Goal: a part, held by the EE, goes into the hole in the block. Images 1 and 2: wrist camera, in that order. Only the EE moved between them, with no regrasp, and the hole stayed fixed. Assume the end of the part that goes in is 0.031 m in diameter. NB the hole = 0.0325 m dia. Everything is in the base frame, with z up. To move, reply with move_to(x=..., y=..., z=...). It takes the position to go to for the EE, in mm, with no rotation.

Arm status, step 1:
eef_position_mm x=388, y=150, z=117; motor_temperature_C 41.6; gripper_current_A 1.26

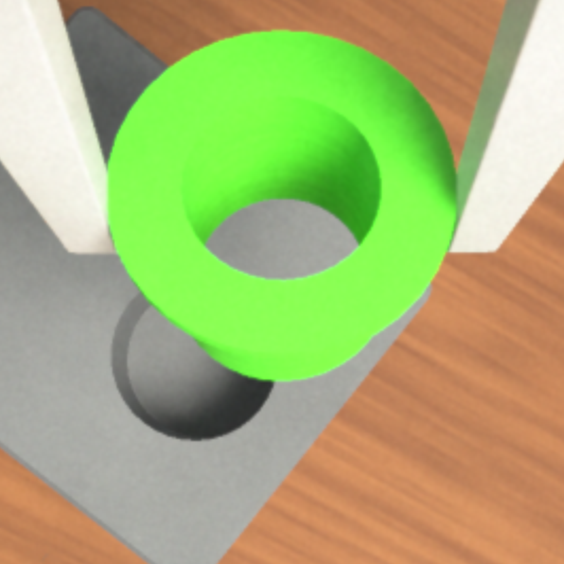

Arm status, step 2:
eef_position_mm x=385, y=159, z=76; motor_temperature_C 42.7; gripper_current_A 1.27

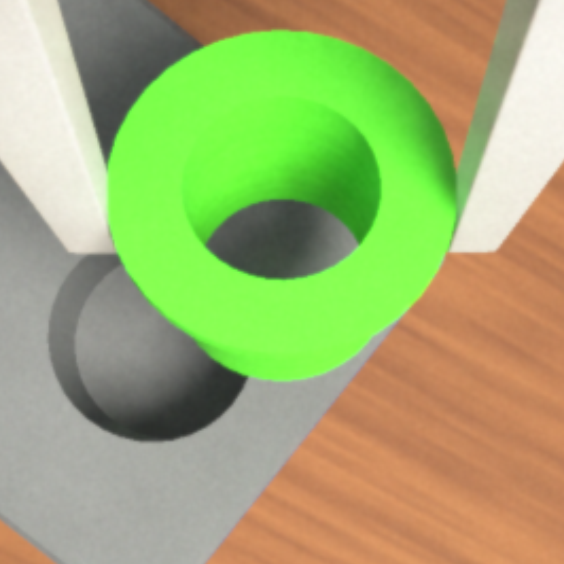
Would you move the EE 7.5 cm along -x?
move_to(x=310, y=159, z=76)
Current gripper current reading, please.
1.27 A
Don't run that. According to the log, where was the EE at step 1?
x=388, y=150, z=117
